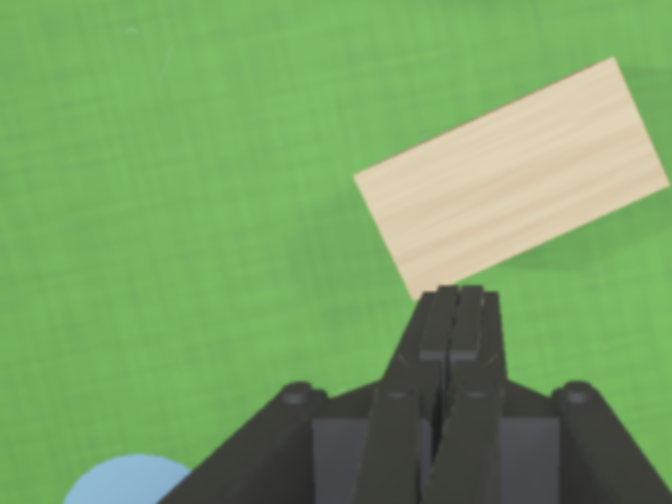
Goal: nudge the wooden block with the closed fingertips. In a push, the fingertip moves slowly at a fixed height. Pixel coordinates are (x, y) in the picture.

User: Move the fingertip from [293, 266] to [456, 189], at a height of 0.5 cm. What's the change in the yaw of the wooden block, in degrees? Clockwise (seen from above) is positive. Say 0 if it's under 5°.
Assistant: 0
